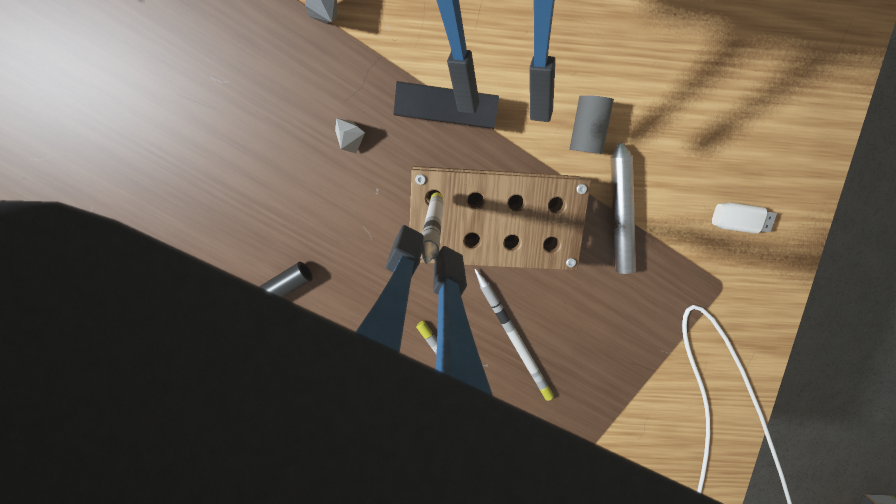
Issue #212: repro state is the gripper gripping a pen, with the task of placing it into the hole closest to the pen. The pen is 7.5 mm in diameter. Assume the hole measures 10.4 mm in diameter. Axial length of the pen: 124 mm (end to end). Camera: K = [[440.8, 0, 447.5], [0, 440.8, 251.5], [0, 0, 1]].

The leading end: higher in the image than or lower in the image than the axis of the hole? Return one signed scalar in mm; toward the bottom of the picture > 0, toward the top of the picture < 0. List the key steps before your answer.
Leading end at (437, 198), hole at (434, 198)
Gap along the axis ≈ 11.5 mm
Pushed straight in, it lands at (437, 195)
Its miss has a component of 3.1 px toward the top of the picture
Scale that way ≈ 1.62 px/mm
Offset = 3.1 / 1.62 = 1.9 mm
Answer: -1.9
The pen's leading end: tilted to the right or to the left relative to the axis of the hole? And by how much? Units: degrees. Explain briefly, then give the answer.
Leading end at (437, 198)
50 mm back along its center line: (434, 215)
If it were straight, that would be at (438, 215)
The difference has a component of 4.0 px to the left
At about 2.09 px/mm, that's 4.0 / 2.09 = 1.9 mm
Its tail end leans asin(1.9 / 50) = 2° that way, so its leading end points to the right
Answer: Right, 2°
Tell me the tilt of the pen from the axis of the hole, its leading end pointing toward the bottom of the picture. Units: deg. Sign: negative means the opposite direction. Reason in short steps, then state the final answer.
Leading end at (437, 198)
50 mm back along its center line: (434, 215)
If it were straight, that would be at (438, 215)
The difference has a component of 0.4 px toward the bottom of the picture
At about 2.05 px/mm, that's 0.4 / 2.05 = 0.2 mm
Its tail end leans asin(0.2 / 50) = 0° that way
Answer: 0
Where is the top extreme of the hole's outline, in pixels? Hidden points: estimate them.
(434, 190)
